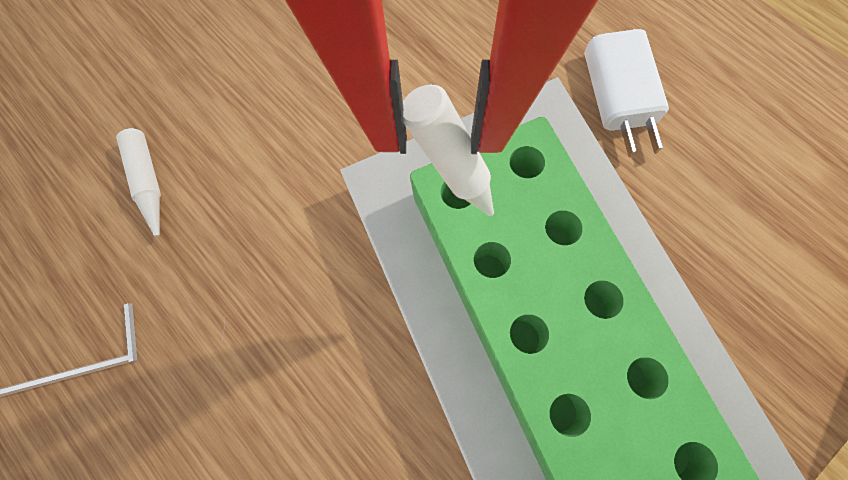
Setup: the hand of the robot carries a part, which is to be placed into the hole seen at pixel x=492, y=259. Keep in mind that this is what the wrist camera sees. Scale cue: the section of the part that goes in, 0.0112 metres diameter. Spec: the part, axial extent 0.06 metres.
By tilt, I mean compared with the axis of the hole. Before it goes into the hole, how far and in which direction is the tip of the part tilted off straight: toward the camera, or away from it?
3° toward the camera
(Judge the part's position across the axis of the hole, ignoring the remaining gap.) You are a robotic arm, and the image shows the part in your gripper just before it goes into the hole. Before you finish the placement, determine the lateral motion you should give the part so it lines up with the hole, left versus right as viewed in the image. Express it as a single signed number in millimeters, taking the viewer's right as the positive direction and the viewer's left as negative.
+5 mm
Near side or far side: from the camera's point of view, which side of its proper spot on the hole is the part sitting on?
Far side
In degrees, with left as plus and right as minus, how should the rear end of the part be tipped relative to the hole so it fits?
-22°
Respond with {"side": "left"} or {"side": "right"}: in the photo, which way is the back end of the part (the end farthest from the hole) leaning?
{"side": "left"}
